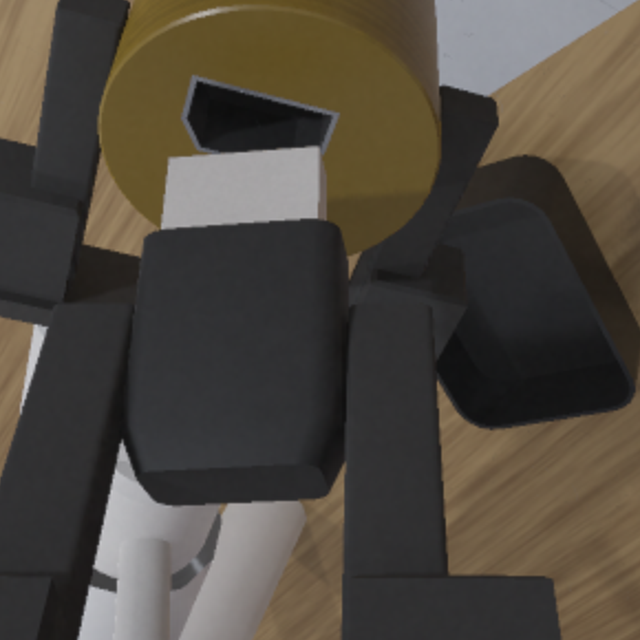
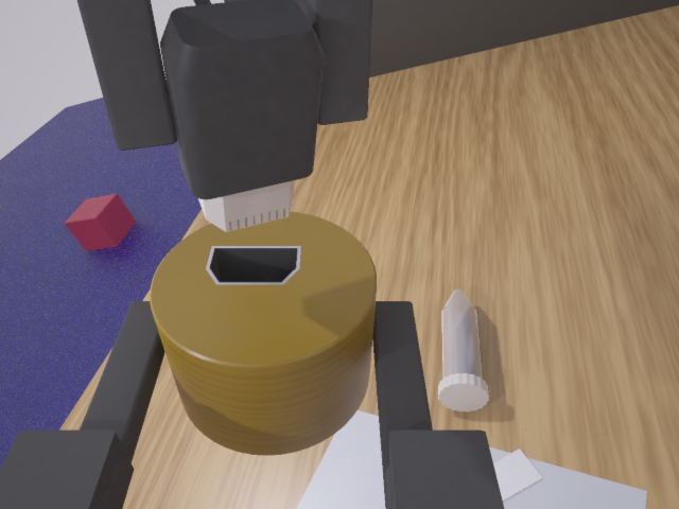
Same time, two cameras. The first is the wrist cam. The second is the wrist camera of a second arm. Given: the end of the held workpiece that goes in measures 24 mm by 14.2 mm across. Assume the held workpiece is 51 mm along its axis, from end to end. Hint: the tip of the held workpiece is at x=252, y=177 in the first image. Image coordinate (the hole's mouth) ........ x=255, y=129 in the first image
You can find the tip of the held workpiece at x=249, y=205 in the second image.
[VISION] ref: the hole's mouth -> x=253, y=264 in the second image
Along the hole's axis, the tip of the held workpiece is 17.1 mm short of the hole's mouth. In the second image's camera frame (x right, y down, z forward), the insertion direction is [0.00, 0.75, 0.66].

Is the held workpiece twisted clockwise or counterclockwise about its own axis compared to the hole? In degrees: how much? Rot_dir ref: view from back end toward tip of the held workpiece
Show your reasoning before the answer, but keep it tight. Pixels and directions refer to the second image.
Across its tip, its midline runs from x=204, y=216 to x=291, y=195
Matched to the hole, that would run from x=203, y=202 to x=294, y=209
So it's rolled about 24° counterclockwise
Answer: 24 degrees counterclockwise

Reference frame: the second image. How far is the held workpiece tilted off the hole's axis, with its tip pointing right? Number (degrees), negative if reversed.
-3

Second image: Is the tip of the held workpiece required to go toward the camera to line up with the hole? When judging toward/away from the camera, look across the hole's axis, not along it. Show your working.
The second image: tip at x=249, y=205, hole at x=253, y=264
The first image: tip at x=252, y=177, hole at x=255, y=129
Let g be the gap along the axis, d the offset away from the second image's camera, and s the offset to the right in the second image
s ≈ 1.0 mm
In the second image it looks 15.7 mm out along the axis: 0.75 g + 0.66 d = 15.7
In the first image it looks 7.8 mm out along the axis: 0.65 g - 0.76 d - 0.06 s = 7.8
Solving: g = 17.1 mm, d = 4.3 mm
Answer: yes

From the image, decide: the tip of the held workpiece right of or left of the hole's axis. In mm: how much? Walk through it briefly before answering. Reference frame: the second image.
Tip at x=249, y=205, hole at x=253, y=264
Gap along the axis ≈ 17.1 mm
Pushed straight in, it lands at x=255, y=254
Its miss has a component of 3.5 px right
Scale that way ≈ 3.55 px/mm
Offset = 3.5 / 3.55 = 1.0 mm
Answer: 1.0 mm right

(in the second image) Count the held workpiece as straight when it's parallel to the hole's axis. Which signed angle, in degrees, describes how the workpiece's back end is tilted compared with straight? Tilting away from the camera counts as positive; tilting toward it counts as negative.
-12°

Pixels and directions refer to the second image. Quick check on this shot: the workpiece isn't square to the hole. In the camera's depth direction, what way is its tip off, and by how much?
Away from the camera, 12°

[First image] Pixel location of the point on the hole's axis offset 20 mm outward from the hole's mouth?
x=243, y=207

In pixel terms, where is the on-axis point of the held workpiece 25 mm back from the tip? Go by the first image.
x=244, y=313

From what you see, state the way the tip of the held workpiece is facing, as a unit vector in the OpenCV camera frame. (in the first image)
[-0.01, -0.82, 0.57]

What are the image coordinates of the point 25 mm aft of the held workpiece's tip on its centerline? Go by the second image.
x=246, y=130

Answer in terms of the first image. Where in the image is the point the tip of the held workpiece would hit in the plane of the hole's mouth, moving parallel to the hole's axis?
x=262, y=111

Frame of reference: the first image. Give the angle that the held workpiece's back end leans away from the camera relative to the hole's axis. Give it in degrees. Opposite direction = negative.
12

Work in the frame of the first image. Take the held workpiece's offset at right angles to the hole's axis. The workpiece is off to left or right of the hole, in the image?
Right
